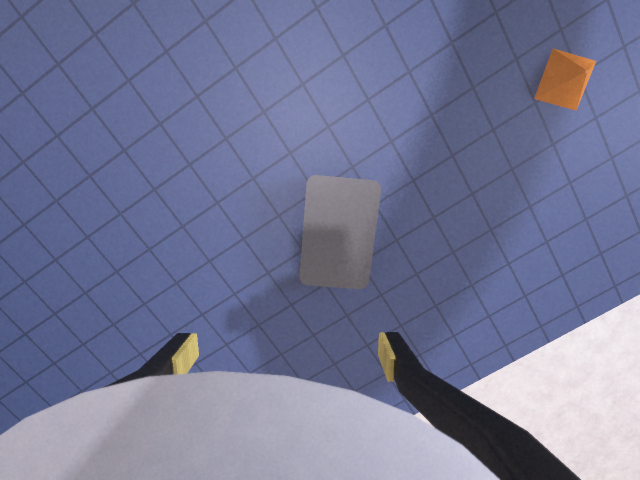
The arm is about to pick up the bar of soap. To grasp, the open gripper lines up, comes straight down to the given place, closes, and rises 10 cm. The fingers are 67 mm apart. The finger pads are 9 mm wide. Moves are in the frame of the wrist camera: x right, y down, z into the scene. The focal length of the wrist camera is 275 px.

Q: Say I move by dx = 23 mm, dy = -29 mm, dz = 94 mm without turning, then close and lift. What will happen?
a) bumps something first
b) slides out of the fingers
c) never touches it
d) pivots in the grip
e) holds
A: e

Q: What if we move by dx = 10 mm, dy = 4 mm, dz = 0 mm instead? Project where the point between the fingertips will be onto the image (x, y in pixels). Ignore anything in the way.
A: [315, 355]

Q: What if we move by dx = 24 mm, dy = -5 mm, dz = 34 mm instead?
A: [343, 307]
